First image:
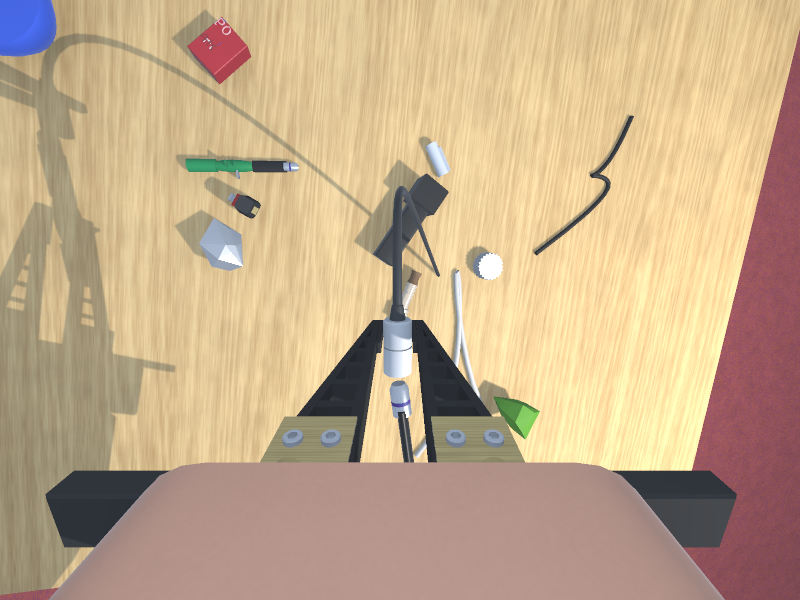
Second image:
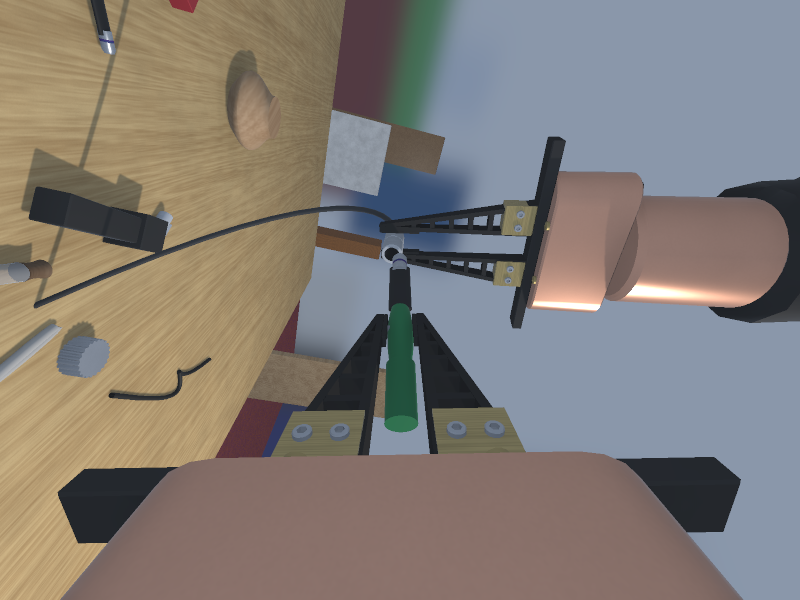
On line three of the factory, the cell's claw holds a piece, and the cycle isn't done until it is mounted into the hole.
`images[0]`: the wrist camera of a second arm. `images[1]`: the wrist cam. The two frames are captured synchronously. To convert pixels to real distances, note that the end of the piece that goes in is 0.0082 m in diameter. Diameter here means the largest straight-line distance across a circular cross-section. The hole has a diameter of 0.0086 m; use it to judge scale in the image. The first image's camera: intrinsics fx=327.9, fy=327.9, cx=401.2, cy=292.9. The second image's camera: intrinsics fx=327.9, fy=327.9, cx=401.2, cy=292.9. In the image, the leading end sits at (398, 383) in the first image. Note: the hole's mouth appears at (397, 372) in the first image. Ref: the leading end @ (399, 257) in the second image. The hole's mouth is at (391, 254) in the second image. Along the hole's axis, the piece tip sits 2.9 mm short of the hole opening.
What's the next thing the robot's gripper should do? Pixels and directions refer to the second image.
Swing the piece's back end 5° left and 7° to the near side, pivoting on its leading end. Shift the piece 4.6 mm left. Then guide it straight in.
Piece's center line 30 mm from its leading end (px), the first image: (407, 448)
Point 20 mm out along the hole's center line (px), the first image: (397, 413)
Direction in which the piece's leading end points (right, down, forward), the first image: [-0.13, -0.98, -0.14]
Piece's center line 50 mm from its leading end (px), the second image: (400, 320)
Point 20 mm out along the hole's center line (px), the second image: (388, 271)
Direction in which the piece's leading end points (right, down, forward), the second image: [-0.01, -0.66, 0.75]
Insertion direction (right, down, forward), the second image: [0.05, -0.56, 0.83]
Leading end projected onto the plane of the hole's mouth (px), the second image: (399, 254)
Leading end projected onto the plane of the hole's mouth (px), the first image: (398, 376)
